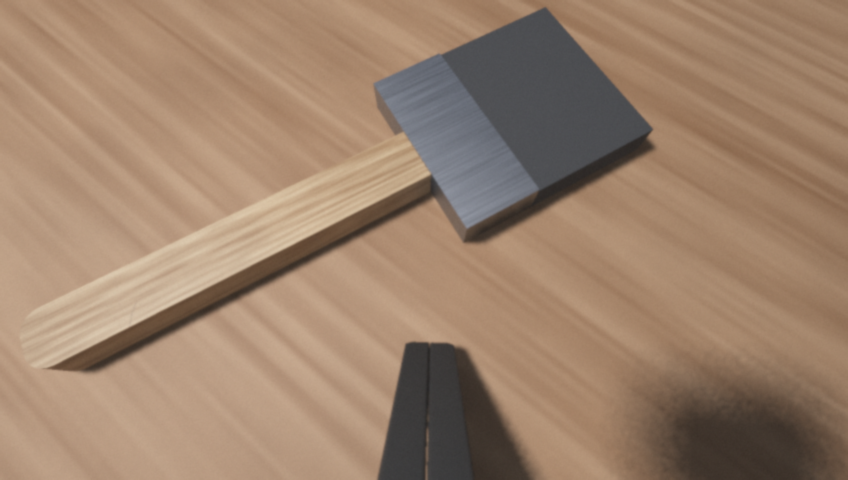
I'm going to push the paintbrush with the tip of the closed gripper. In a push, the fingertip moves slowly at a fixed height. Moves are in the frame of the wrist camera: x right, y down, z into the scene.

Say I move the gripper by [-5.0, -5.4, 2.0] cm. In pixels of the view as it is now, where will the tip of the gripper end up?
[278, 172]

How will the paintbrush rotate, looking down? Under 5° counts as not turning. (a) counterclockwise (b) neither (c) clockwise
c
